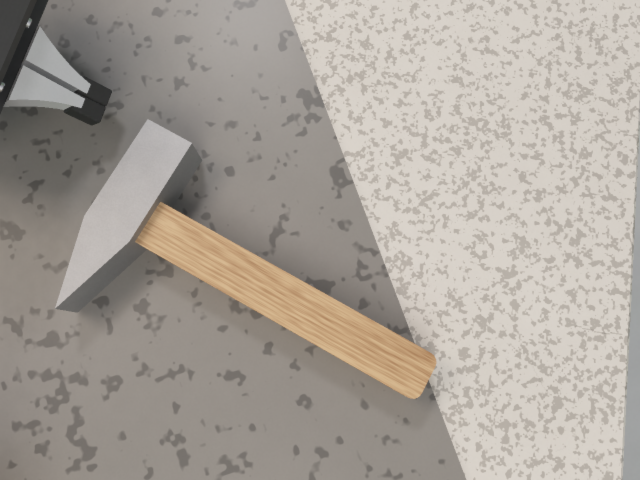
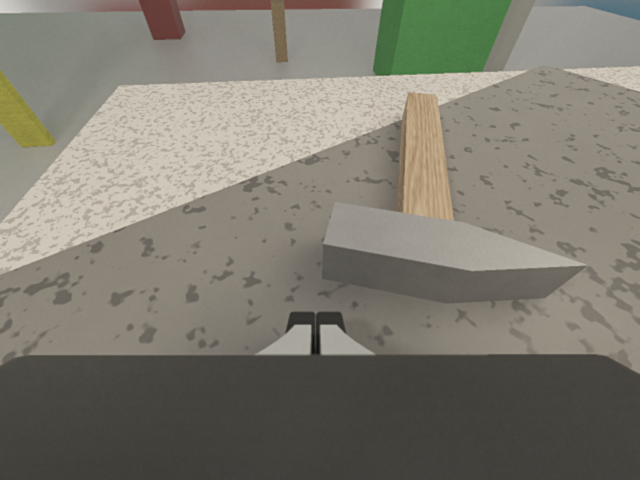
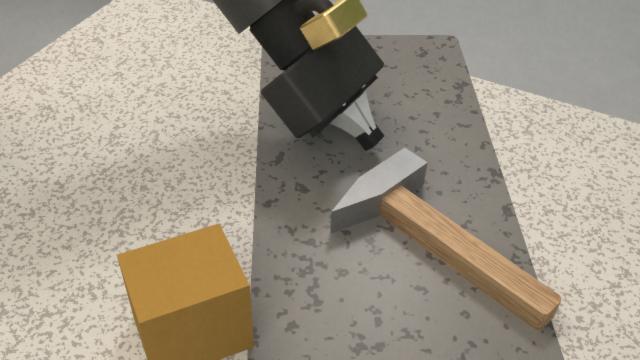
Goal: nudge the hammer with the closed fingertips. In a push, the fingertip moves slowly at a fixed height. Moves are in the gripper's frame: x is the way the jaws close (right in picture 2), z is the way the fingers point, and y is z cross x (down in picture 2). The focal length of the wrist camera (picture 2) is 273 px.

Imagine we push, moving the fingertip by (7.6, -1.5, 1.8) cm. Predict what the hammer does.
It slides, and turns counterclockwise by about 15° (seen from above).

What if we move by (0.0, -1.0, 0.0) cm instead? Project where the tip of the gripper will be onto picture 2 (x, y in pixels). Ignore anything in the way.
(315, 303)

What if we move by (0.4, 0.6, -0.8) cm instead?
(326, 357)
